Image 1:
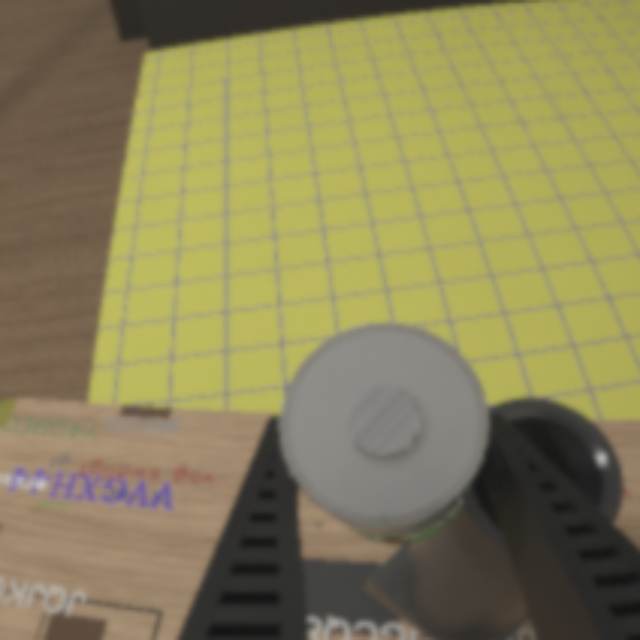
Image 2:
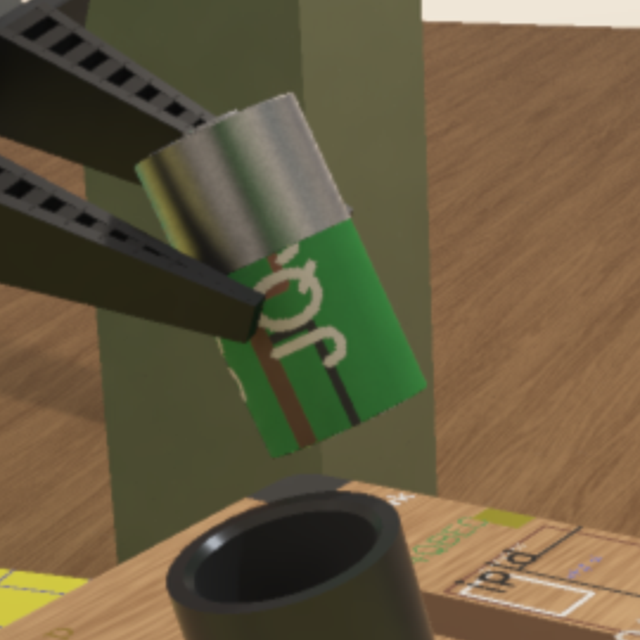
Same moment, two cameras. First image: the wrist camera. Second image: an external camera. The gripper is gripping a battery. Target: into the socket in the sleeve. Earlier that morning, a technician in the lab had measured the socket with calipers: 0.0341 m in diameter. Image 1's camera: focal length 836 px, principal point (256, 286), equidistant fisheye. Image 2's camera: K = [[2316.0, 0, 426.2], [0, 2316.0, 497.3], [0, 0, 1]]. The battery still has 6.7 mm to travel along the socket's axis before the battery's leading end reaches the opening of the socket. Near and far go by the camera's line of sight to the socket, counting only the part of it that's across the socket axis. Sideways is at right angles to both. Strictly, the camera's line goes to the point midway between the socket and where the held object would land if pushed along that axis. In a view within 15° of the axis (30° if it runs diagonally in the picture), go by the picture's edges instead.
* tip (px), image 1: (396, 472)
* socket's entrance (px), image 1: (540, 475)
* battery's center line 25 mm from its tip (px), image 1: (392, 456)
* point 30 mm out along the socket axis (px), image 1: (580, 414)
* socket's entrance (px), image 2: (282, 549)
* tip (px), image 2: (349, 422)
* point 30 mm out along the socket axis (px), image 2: (236, 401)
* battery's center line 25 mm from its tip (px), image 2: (294, 303)
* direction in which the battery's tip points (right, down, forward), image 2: [0.42, 0.90, 0.11]
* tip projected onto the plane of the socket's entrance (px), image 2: (358, 453)
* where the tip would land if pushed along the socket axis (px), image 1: (392, 484)

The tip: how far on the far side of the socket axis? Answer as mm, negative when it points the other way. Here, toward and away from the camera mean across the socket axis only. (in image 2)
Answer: 31.7

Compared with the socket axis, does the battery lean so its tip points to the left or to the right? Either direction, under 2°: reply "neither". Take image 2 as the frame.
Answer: right

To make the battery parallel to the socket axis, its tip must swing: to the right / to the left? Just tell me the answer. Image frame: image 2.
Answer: left

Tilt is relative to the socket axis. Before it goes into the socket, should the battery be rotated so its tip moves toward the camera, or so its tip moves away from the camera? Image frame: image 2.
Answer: It should be rotated so its tip moves away from the camera.

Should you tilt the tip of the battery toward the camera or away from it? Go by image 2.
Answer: away

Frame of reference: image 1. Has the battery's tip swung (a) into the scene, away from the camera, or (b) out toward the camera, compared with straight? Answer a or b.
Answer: a
